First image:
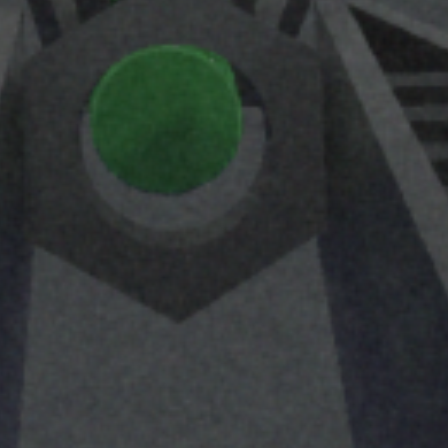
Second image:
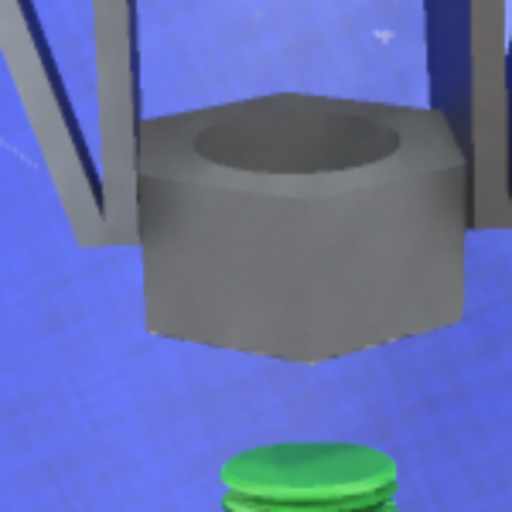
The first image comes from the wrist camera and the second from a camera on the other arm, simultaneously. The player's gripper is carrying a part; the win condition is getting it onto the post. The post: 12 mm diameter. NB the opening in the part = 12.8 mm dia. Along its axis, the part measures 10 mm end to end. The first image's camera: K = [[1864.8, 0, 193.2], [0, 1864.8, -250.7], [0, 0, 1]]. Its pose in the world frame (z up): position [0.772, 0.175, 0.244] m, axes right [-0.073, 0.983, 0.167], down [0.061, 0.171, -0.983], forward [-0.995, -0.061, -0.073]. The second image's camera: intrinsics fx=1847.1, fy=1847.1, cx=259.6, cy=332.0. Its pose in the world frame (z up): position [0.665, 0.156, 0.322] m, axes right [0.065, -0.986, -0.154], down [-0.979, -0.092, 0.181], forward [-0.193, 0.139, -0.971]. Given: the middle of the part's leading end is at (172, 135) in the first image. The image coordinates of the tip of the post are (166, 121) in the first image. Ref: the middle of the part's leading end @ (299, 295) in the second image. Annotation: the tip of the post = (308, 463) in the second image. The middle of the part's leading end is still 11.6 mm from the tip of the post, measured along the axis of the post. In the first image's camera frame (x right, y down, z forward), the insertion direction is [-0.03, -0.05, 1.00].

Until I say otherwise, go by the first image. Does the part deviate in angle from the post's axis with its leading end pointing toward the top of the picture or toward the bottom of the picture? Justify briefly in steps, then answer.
Leading end at (172, 135)
10 mm back along its center line: (173, 144)
If it were straight, that would be at (175, 175)
The difference has a component of 30.0 px toward the top of the picture
At about 15.44 px/mm, that's 30.0 / 15.44 = 1.9 mm
Its back end leans asin(1.9 / 10) = 11° that way, so its leading end points toward the bottom of the picture
Final answer: Down

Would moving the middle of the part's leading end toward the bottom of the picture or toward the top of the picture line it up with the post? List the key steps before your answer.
Leading end at (172, 135), post at (166, 121)
Gap along the axis ≈ 11.6 mm
Pushed straight on, it lands at (170, 96)
Its miss has a component of 24.6 px toward the top of the picture
Scale that way ≈ 13.1 px/mm
Offset = 24.6 / 13.1 = 1.9 mm
Final answer: Down

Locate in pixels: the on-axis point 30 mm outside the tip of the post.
(172, 245)

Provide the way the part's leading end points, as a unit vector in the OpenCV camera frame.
[-0.02, 0.15, 0.99]

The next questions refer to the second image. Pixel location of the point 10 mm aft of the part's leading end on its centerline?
(296, 144)

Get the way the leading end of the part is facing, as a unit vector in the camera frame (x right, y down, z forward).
[0.02, 0.92, 0.39]

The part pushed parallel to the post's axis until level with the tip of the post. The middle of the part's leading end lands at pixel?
(304, 471)

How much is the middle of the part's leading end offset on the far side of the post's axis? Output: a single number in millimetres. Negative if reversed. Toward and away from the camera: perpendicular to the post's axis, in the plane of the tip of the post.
-1.9
